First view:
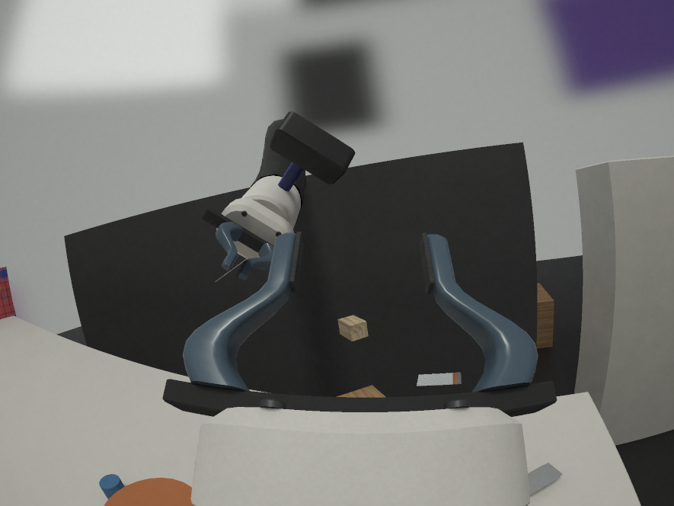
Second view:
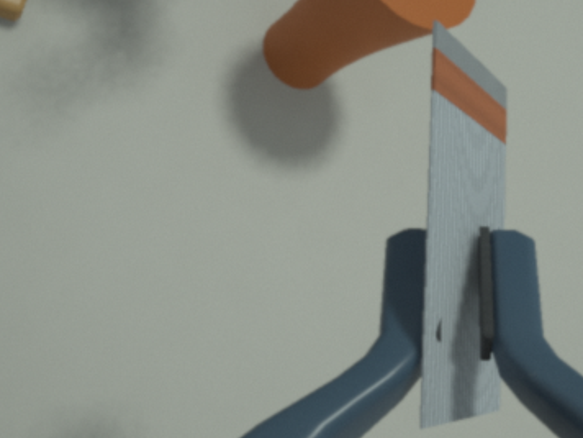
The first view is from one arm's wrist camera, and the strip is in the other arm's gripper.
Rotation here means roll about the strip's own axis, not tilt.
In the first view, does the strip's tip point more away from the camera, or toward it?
toward
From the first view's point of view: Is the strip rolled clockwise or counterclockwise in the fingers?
clockwise
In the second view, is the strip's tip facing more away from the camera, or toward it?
away
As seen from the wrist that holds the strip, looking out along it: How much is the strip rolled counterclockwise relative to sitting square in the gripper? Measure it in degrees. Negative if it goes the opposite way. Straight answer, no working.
24.5
